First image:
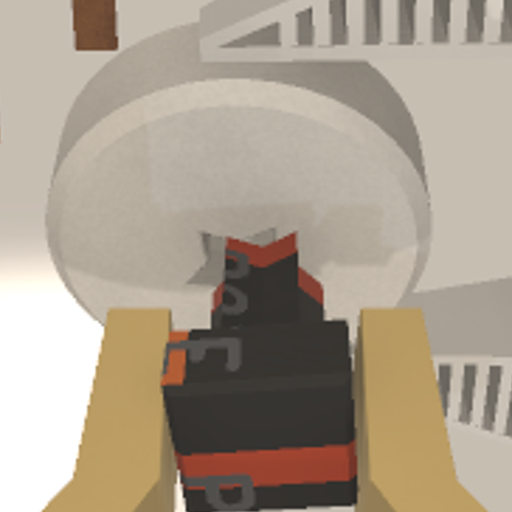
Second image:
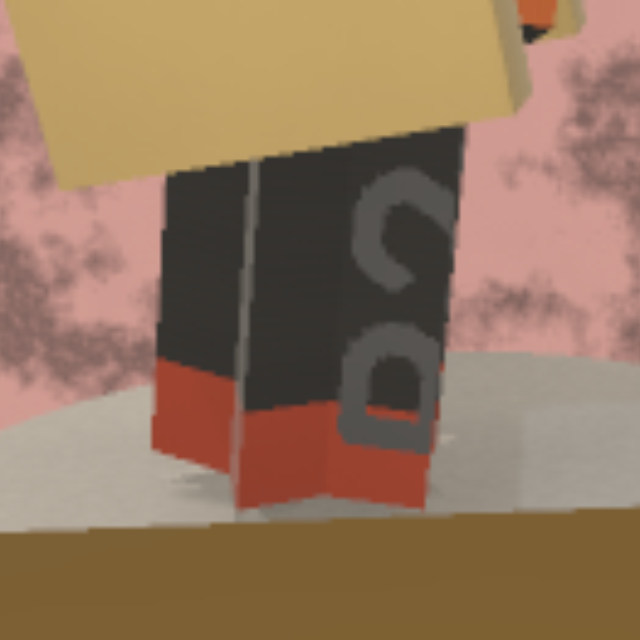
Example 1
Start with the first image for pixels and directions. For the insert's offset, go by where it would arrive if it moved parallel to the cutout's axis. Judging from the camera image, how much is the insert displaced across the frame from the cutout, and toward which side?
3 mm toward the right
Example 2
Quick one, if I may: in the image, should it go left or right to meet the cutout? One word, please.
left
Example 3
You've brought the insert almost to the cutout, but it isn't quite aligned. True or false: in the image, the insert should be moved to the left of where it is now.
True
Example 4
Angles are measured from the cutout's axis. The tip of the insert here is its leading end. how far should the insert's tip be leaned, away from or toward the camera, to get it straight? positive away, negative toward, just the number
-9°
